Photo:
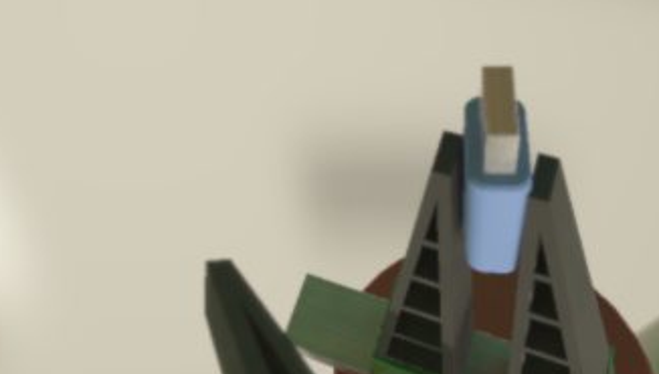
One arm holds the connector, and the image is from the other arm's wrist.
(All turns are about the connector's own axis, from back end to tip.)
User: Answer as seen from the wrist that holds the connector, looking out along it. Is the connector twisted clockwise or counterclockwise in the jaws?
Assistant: clockwise
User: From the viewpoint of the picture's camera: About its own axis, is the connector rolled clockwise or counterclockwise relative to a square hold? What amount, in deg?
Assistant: 15.8 degrees counterclockwise
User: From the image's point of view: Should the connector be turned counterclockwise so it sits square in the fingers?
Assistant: no
